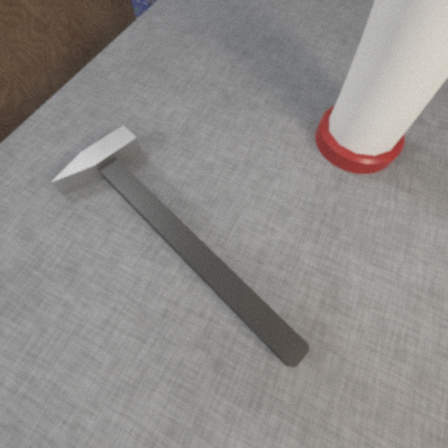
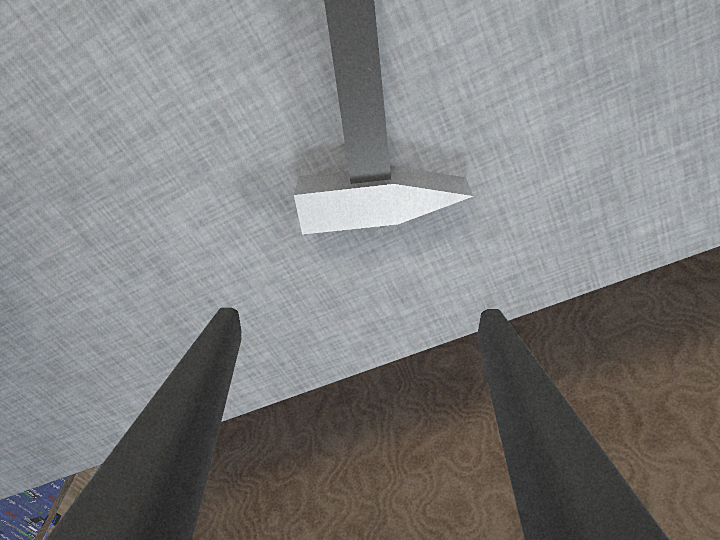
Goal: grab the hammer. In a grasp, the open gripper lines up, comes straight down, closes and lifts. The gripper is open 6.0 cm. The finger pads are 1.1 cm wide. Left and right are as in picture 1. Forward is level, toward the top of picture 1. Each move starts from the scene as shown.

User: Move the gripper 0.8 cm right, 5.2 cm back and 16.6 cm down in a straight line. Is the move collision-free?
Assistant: No.

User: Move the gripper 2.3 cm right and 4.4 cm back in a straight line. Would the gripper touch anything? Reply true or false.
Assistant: false

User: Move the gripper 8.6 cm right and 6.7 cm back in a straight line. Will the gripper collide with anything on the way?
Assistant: No.

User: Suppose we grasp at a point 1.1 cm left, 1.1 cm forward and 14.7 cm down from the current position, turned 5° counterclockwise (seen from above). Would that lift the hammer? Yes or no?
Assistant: Yes

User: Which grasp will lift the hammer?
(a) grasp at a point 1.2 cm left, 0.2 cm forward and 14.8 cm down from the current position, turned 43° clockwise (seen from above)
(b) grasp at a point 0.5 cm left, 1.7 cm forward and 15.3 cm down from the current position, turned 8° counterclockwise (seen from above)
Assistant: (b)

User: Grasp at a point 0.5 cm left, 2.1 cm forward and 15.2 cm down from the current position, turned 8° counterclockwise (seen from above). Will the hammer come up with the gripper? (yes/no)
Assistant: yes
